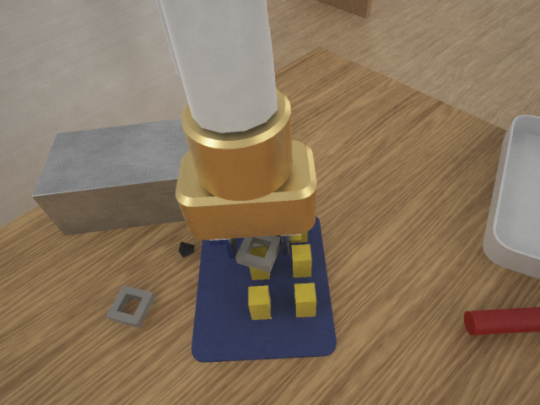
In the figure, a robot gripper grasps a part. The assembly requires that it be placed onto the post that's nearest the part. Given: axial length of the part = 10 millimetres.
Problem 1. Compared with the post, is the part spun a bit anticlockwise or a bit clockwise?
clockwise
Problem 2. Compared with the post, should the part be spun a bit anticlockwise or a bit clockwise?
anticlockwise
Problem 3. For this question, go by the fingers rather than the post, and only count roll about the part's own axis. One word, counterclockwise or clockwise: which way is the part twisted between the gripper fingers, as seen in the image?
clockwise
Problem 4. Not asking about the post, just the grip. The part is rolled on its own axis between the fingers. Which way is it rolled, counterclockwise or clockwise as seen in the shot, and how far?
Clockwise, 21.5°
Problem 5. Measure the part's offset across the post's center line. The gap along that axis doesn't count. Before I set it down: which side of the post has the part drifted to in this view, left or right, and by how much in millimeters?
Right, 1.7 millimeters
